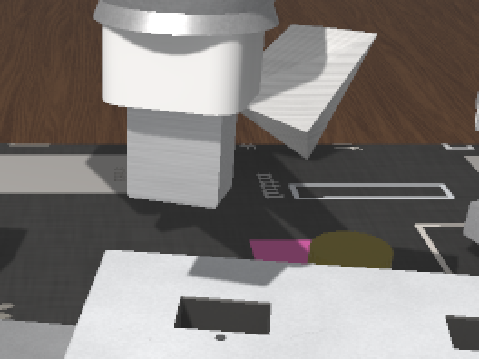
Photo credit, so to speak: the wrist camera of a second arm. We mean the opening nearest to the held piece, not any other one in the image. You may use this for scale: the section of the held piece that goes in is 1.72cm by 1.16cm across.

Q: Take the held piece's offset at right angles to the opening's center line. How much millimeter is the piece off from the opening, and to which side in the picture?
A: 10 mm to the left
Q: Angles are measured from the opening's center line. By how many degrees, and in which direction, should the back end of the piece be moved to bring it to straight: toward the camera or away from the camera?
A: 4°, toward the camera
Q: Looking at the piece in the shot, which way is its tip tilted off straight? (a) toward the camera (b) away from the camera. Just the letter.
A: a
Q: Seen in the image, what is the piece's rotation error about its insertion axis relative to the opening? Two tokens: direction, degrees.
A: clockwise 10
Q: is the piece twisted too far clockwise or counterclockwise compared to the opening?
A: clockwise
